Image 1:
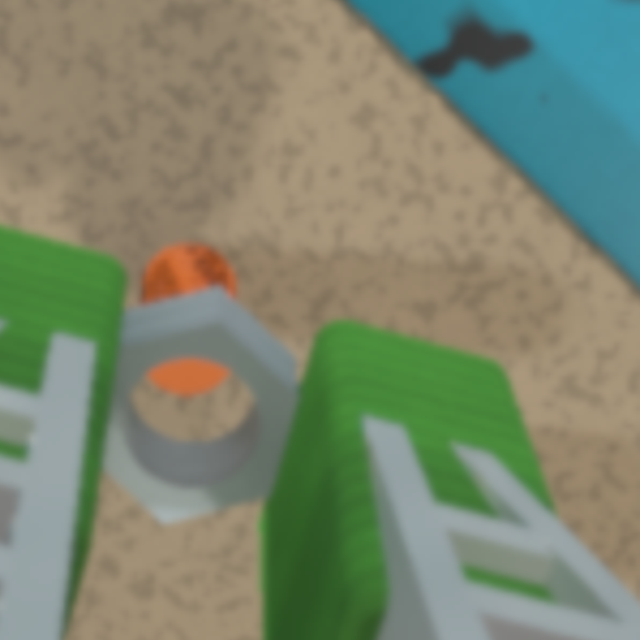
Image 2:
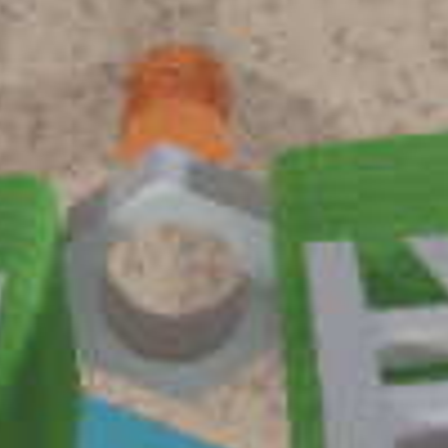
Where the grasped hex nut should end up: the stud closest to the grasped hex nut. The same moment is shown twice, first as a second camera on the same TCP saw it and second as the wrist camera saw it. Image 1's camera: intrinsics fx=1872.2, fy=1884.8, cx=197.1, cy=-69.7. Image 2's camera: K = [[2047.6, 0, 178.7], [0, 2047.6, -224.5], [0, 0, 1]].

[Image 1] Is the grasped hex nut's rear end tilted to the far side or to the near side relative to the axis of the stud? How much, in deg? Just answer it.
0°

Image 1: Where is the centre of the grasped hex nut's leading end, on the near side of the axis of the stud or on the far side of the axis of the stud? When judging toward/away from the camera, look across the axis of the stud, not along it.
near side

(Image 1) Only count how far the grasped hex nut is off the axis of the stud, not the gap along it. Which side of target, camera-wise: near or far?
Near.

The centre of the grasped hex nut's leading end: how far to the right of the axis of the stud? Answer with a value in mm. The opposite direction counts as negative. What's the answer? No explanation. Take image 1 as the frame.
0.4
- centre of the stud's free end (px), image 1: (186, 348)
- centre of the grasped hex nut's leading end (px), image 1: (193, 380)
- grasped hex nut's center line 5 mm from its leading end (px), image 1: (191, 423)
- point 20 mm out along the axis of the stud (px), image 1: (177, 522)
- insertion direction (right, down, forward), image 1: [0.01, -0.18, 0.98]
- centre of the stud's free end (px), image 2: (175, 153)
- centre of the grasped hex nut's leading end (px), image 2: (175, 248)
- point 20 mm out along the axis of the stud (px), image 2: (167, 327)
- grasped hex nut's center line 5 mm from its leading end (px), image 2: (173, 292)
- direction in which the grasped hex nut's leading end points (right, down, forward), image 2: [0.01, -0.18, 0.98]
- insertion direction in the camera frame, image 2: [0.01, -0.18, 0.98]
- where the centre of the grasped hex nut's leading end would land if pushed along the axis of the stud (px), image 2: (178, 184)
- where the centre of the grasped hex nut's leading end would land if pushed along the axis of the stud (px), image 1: (195, 321)

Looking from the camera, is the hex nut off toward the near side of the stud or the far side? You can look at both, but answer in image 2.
Far side
